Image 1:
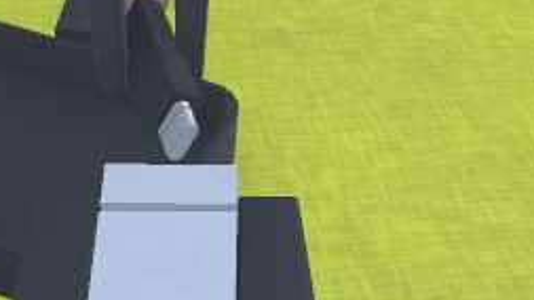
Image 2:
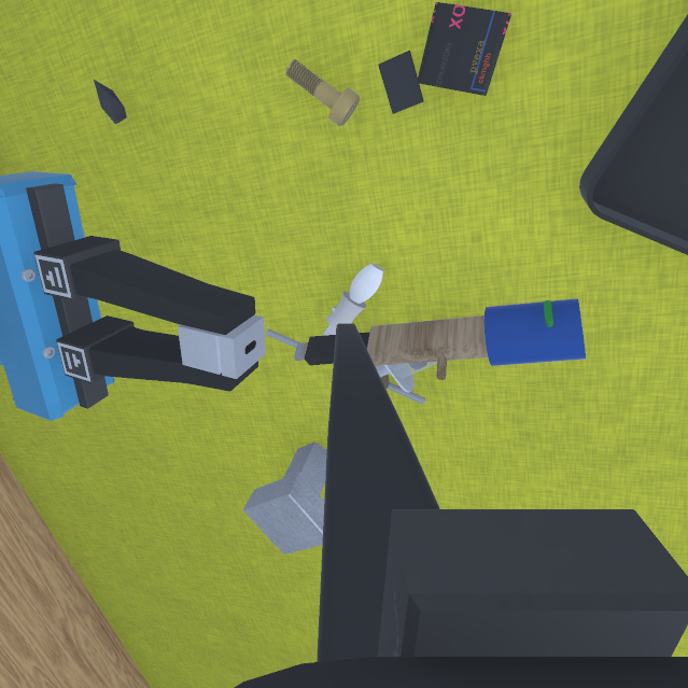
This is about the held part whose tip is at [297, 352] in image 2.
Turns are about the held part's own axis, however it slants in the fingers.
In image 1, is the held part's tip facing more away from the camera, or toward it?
Toward

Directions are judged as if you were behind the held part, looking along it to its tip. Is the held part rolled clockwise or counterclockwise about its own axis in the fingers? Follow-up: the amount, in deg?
Counterclockwise, 31°

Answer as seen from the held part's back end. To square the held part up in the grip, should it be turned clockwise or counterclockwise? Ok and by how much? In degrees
Clockwise, 31°
